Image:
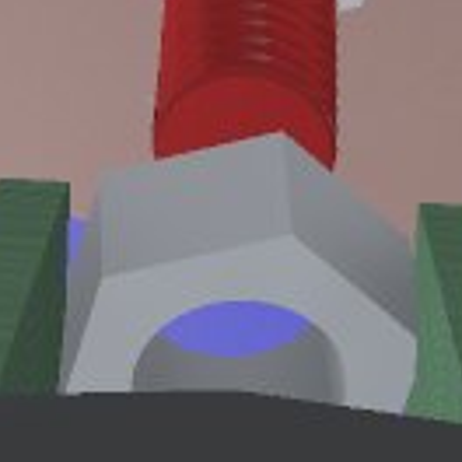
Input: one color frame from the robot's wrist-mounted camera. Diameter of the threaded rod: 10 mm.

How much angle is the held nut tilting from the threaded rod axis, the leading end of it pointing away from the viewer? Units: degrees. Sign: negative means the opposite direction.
0.0

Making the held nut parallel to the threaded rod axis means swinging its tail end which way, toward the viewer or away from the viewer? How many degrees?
0.0°

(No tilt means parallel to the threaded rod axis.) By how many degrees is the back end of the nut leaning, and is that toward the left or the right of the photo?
4.2°, toward the right.

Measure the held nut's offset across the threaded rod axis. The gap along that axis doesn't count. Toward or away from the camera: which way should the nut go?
Toward the camera

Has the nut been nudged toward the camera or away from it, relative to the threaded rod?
Away from it

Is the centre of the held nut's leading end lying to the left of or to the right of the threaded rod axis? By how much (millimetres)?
0.3 mm left

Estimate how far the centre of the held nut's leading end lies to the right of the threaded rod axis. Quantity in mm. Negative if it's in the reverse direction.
-0.3
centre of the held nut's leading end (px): [231, 274]
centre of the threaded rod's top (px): [244, 150]
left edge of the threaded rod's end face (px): [152, 144]
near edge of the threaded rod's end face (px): [247, 72]
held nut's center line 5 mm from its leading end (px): [235, 339]
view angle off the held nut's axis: 38.1°
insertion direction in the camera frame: [0.07, -0.39, 0.92]
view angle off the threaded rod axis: 35.5°
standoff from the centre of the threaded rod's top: 5.3 mm
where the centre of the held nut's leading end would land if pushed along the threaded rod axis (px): [234, 211]
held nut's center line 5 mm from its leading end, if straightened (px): [228, 339]
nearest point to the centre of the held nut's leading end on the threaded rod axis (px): [241, 212]
